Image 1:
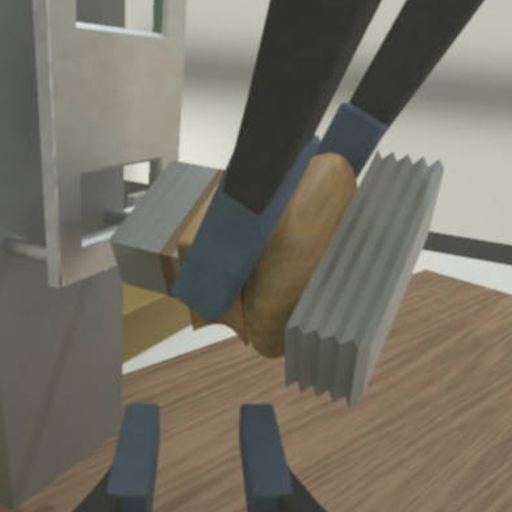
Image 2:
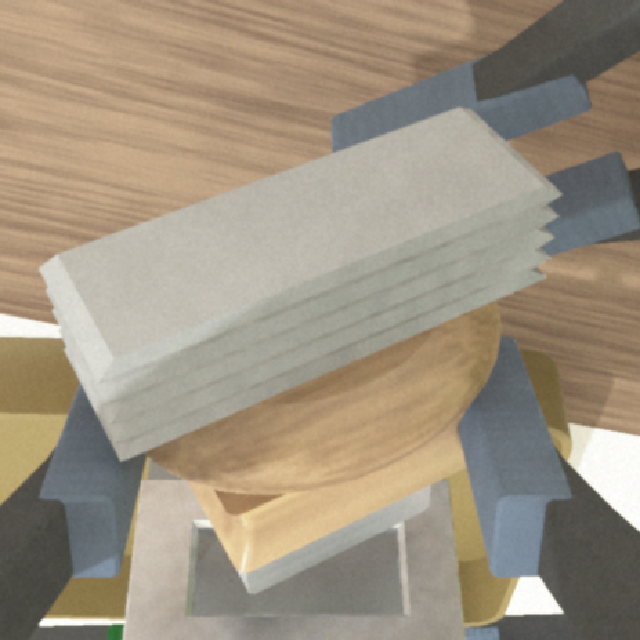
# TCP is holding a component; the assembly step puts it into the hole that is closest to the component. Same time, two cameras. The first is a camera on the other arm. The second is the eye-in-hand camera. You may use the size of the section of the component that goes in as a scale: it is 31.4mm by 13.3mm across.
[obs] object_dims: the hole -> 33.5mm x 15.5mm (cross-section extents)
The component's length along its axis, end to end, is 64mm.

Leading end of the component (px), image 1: [145, 220]
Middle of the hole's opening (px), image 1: [124, 199]
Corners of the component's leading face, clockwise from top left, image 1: [169, 162], [176, 204], [121, 279], [109, 239]
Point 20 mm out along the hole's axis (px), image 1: [192, 212]
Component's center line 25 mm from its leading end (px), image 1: [237, 241]
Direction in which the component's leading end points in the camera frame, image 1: [-0.89, -0.30, 0.34]
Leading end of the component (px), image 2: [321, 521]
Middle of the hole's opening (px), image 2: [297, 566]
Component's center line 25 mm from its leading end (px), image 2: [316, 425]
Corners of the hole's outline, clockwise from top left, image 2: [197, 524], [398, 524], [404, 611], [191, 611]
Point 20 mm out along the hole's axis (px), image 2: [297, 501]
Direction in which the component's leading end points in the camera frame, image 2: [0.04, 0.67, 0.74]
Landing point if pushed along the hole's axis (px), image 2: [320, 549]
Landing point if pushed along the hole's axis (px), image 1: [116, 214]
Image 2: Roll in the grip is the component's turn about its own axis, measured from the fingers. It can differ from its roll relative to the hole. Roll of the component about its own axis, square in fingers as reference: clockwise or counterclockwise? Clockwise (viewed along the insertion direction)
Counterclockwise
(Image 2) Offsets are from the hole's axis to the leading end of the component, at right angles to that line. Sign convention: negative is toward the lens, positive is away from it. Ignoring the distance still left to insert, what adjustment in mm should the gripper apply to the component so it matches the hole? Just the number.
-3.2
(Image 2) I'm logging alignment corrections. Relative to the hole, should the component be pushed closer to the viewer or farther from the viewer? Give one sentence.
It should be pushed closer to the viewer.
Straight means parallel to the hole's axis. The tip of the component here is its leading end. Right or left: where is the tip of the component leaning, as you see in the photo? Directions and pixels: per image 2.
right
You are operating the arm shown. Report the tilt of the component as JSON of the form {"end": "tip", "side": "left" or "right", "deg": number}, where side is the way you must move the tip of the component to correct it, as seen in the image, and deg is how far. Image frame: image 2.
{"end": "tip", "side": "left", "deg": 2}
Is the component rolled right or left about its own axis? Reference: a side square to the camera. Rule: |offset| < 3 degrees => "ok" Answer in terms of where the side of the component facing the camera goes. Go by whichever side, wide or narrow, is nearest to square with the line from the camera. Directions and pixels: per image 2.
Right
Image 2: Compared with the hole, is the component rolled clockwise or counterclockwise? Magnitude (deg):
28 degrees counterclockwise
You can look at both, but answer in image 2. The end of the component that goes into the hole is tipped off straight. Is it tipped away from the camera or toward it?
toward
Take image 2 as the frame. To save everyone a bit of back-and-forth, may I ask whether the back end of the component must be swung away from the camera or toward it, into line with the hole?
Toward
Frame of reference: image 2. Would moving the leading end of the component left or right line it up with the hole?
Left
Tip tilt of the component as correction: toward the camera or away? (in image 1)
As correction, the tip should be tilted 3° away from the camera.
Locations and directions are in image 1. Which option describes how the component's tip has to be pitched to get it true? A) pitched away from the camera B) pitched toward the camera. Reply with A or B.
A
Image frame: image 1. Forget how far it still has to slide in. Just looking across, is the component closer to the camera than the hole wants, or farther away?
closer
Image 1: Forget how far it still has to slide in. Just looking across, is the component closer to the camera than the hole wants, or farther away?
closer
